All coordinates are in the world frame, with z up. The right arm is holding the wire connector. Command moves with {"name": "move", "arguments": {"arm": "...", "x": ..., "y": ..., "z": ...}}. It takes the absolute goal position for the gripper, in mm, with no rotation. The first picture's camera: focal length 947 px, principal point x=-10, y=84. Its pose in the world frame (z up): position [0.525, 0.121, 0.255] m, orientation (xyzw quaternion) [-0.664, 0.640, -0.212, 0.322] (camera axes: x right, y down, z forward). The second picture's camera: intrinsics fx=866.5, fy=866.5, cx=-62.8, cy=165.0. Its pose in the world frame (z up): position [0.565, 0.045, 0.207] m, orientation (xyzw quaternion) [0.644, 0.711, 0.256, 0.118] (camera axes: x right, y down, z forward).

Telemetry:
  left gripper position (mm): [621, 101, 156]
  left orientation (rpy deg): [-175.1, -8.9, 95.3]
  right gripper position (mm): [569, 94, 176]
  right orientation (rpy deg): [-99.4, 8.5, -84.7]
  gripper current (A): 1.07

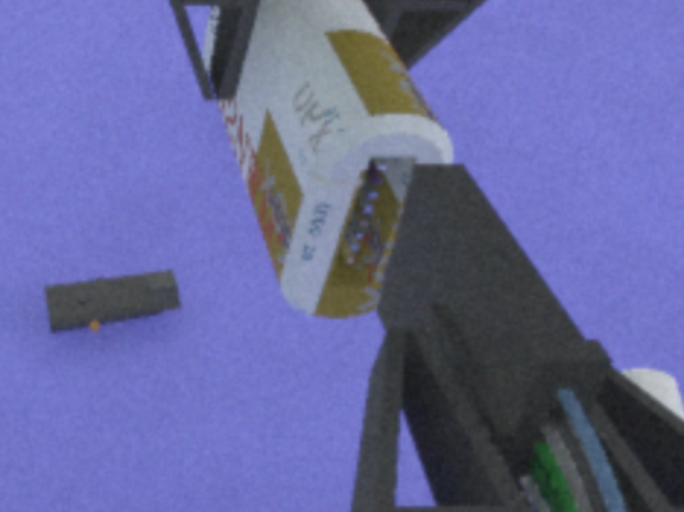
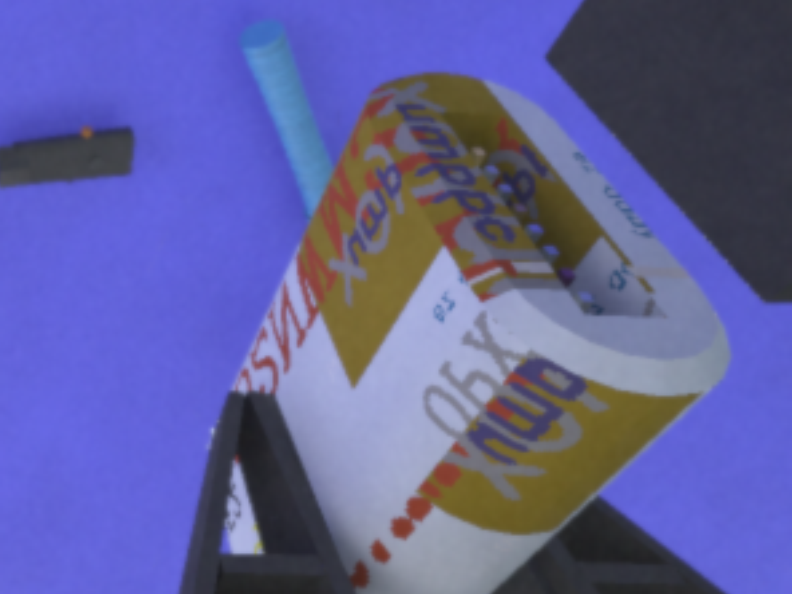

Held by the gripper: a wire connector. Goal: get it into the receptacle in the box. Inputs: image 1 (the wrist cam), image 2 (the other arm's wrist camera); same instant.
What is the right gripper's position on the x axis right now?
569
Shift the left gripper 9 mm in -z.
{"name": "move", "arguments": {"arm": "left", "x": 621, "y": 101, "z": 147}}
